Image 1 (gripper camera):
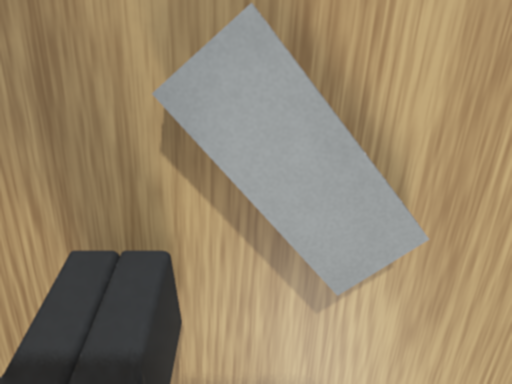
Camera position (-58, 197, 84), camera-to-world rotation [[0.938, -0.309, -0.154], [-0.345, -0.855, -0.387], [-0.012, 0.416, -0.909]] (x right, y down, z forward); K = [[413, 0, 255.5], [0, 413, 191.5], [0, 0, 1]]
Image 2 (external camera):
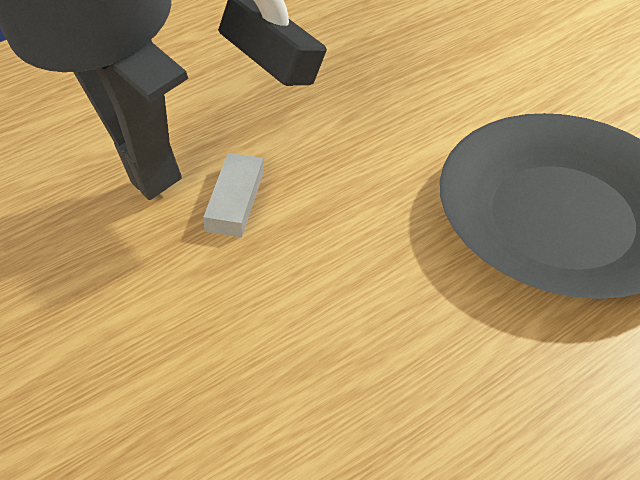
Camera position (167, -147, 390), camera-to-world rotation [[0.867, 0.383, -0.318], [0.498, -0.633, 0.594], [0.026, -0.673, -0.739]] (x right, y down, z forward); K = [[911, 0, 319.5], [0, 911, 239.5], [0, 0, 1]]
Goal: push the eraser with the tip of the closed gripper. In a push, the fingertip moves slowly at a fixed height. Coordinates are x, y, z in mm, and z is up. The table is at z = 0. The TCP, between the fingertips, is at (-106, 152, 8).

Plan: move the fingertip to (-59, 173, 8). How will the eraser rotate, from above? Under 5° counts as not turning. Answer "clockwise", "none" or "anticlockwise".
clockwise
